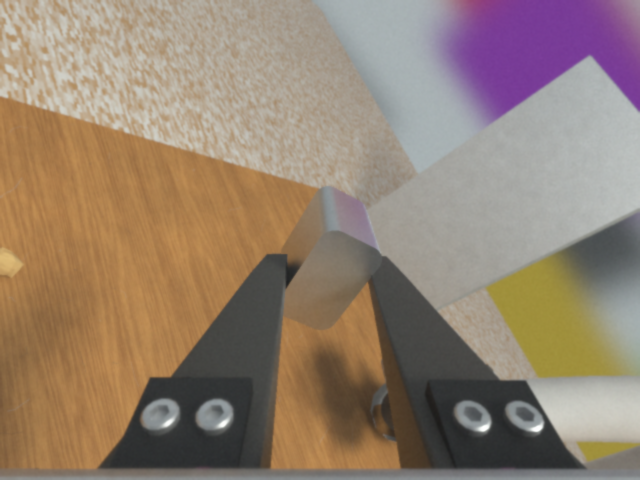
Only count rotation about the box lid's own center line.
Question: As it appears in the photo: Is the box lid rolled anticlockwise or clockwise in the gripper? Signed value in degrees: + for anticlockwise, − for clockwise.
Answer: -28
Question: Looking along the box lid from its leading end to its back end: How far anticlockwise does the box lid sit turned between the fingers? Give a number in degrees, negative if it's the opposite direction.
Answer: 28
